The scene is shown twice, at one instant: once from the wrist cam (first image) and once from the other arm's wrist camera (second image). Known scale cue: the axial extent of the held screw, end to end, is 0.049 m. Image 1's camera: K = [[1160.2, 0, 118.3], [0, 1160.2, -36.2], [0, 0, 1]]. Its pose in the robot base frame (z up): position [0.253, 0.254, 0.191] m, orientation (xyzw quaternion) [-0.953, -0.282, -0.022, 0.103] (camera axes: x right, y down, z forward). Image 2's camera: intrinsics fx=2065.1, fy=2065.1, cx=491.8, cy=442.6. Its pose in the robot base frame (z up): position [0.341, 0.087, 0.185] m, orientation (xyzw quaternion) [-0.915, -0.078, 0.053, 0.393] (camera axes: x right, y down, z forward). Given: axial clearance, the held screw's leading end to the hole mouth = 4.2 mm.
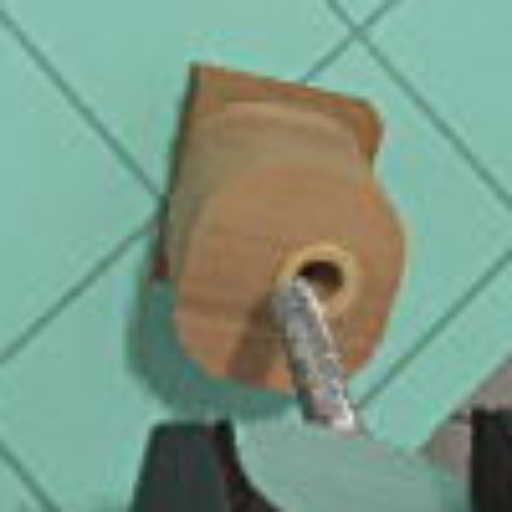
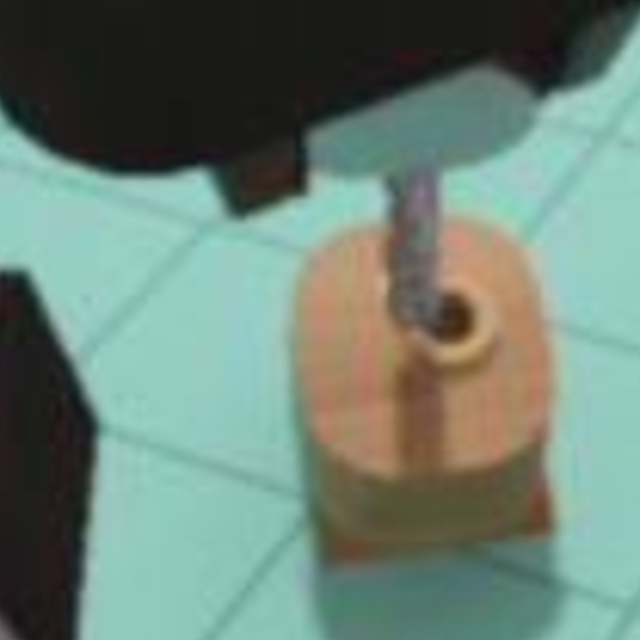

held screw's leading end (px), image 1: (292, 296)
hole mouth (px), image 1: (319, 284)
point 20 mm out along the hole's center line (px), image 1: (349, 367)
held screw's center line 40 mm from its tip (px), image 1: (353, 495)
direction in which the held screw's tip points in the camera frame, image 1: [0.00, -0.21, 0.98]
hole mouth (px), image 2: (449, 318)
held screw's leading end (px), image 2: (413, 310)
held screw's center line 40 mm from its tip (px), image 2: (409, 117)
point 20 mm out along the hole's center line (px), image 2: (453, 234)
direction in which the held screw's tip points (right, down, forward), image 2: [-0.03, 0.40, 0.91]
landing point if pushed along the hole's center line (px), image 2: (413, 327)
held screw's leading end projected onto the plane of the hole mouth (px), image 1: (287, 281)

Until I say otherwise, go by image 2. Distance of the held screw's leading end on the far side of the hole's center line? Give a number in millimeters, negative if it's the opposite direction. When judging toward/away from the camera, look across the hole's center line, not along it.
-1

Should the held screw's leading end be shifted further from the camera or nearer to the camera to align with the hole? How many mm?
further, 1 mm

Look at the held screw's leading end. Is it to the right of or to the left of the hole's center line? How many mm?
left, 4 mm

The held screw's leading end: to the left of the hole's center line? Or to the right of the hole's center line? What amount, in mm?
left, 4 mm

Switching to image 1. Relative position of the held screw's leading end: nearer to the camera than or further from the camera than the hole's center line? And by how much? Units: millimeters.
nearer, 2 mm
